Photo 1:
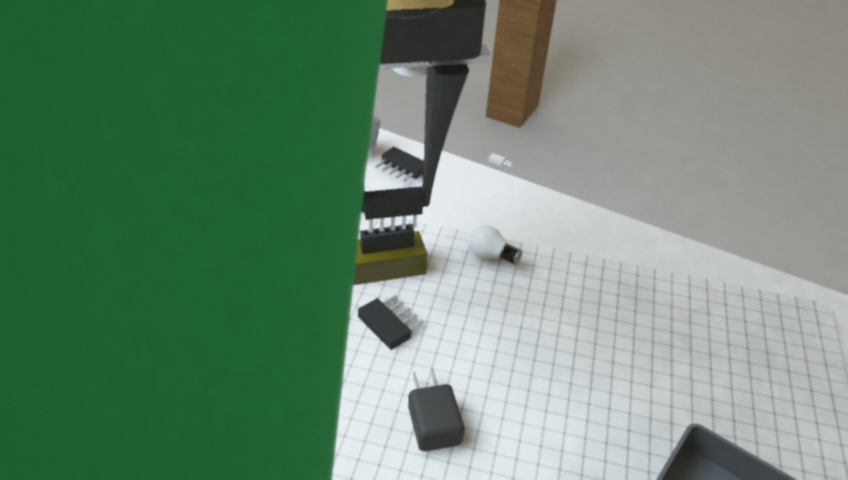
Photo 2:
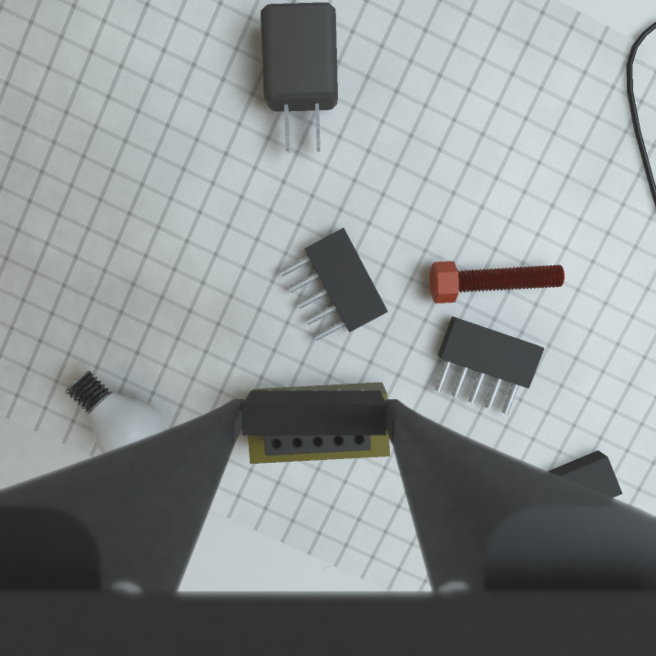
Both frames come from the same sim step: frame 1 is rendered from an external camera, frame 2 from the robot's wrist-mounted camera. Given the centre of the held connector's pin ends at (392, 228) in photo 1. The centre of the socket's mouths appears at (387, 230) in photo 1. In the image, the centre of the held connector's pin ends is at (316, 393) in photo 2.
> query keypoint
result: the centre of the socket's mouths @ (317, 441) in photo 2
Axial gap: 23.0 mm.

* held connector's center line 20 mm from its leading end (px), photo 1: (393, 207)
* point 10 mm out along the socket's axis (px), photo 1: (387, 220)
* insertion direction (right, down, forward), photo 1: [-0.05, 0.74, 0.67]
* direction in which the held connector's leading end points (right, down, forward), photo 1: [-0.05, 0.74, 0.67]
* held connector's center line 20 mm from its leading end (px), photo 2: (315, 408)
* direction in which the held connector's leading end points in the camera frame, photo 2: [0.00, -0.11, 0.99]
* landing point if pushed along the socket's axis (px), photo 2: (317, 380)
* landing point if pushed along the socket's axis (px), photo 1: (392, 251)
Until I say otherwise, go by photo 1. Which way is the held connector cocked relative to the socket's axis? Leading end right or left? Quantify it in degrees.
0 deg
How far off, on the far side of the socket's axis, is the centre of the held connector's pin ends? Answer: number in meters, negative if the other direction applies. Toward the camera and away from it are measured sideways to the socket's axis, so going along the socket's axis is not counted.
-0.0238
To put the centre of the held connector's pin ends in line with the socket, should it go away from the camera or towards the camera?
away
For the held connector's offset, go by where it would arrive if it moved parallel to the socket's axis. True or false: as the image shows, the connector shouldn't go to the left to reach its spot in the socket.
False
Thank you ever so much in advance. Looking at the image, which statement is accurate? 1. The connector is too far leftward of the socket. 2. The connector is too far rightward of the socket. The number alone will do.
2
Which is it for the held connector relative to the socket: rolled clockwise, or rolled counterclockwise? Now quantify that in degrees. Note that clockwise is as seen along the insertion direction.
3 deg clockwise
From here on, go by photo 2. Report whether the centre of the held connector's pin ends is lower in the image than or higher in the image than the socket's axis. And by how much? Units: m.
0.0242 m higher
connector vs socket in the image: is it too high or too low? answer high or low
high
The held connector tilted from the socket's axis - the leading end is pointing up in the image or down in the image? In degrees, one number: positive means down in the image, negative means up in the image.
0
